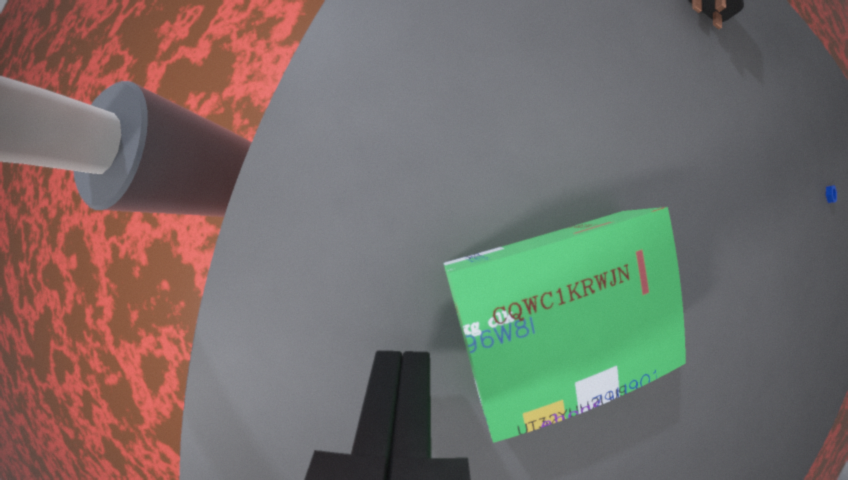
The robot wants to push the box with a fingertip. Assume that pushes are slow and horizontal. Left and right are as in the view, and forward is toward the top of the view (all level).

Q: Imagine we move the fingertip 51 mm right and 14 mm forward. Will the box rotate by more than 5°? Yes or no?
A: No

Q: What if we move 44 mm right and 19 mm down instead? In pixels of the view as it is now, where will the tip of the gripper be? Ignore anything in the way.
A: (489, 354)

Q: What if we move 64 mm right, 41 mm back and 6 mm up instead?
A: (530, 439)
